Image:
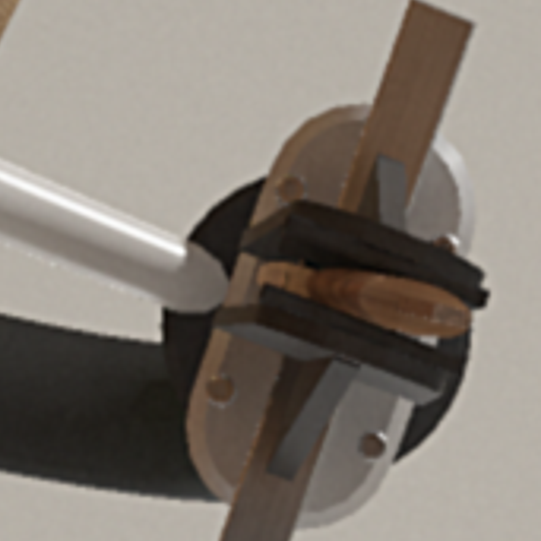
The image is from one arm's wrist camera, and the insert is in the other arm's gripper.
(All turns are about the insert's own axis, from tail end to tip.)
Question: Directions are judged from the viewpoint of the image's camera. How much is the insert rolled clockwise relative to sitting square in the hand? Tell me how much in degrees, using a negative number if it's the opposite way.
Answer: -7
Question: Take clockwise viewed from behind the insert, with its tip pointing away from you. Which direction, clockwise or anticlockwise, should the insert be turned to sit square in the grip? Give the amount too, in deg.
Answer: 7° anticlockwise
